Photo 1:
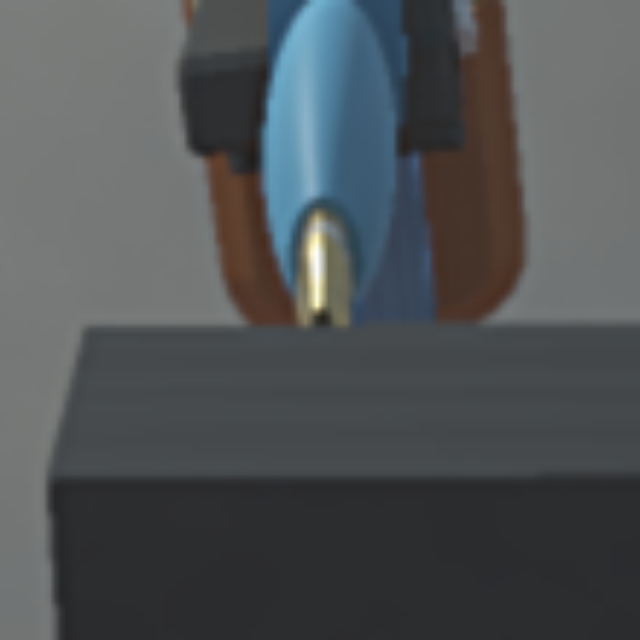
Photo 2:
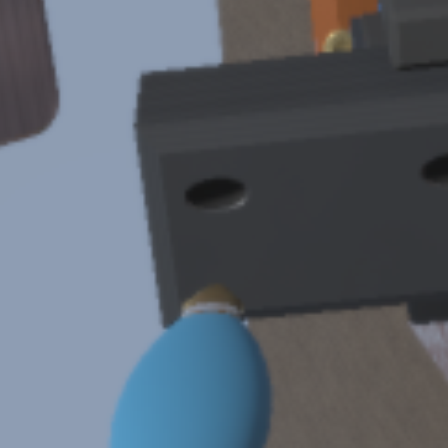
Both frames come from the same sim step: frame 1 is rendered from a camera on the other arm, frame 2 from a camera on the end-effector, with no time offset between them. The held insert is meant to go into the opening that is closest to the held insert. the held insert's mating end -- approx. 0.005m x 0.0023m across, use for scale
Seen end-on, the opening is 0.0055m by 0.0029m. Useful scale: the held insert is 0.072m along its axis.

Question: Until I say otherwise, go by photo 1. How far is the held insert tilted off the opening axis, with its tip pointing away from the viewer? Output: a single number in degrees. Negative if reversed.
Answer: 5
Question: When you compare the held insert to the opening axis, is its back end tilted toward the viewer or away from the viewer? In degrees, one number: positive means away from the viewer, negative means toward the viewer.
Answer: -5
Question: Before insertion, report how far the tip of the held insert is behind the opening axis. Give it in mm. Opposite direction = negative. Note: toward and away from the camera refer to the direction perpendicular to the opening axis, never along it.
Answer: 0
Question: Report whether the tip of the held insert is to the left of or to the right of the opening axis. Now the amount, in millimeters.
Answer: right, 1 mm
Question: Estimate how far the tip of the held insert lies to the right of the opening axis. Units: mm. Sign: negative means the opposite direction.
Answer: 1
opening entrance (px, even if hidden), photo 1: (278, 480)
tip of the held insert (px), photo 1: (322, 328)
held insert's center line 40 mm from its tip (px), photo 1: (337, 15)
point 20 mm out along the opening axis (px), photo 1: (291, 299)
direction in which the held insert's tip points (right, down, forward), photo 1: [0.01, 0.53, -0.85]
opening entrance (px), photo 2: (216, 195)
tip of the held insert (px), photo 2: (216, 289)
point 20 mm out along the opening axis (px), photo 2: (214, 294)
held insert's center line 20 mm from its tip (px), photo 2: (192, 414)
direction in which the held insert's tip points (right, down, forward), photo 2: [0.13, -0.50, 0.86]
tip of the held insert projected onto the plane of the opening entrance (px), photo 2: (217, 209)
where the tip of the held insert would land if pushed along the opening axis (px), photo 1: (316, 478)
